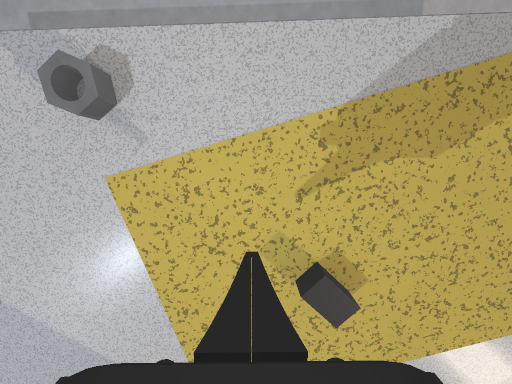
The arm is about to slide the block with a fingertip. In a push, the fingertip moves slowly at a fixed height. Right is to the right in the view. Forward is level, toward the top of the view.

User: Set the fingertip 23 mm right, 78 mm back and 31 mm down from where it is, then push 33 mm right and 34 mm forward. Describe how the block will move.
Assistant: It slides, and turns clockwise by about 45° (seen from above).
